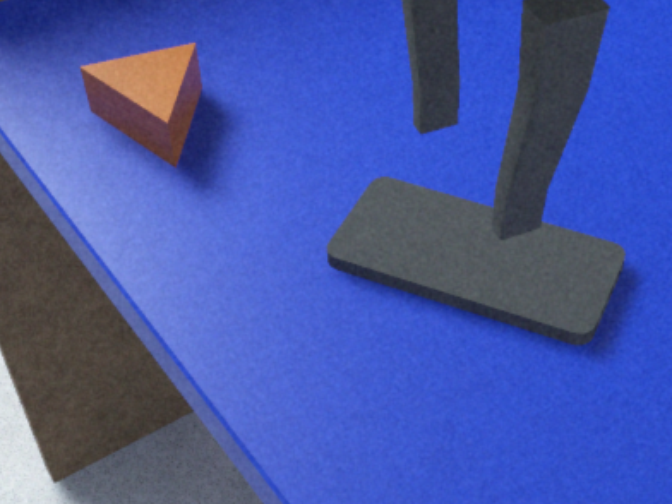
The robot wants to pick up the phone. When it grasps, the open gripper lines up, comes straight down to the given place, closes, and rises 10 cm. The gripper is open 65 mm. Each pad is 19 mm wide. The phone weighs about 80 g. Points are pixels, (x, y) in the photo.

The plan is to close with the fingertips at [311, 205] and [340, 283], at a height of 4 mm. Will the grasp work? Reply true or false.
false
